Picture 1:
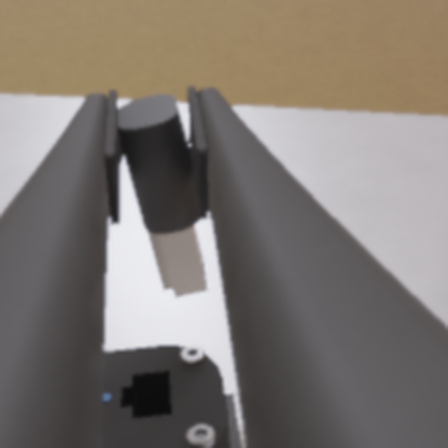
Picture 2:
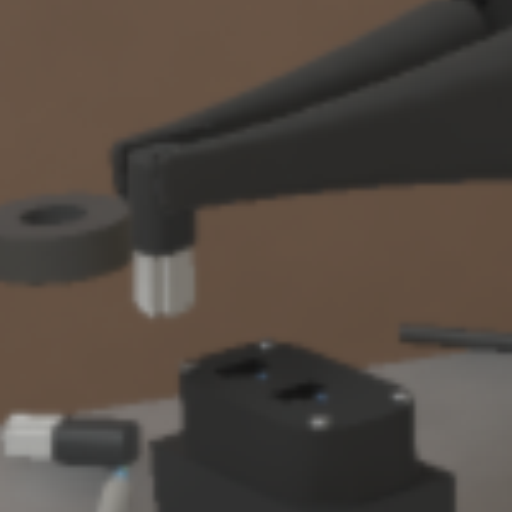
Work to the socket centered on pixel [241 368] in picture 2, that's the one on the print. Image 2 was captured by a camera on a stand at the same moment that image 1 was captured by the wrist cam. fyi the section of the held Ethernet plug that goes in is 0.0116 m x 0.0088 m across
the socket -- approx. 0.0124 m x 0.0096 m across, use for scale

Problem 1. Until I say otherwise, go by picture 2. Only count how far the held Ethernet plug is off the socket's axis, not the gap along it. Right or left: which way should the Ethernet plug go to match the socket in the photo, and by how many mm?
Right, 16.6 mm

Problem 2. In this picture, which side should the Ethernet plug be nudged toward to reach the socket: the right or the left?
It should be nudged toward the right.

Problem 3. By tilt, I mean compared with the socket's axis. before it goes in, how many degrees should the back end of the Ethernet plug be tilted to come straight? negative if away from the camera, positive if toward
-7°

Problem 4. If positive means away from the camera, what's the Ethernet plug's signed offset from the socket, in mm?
+0.8 mm

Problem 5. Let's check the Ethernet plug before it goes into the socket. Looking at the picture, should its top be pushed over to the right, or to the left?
Left

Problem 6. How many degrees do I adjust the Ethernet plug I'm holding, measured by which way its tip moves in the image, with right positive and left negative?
3°
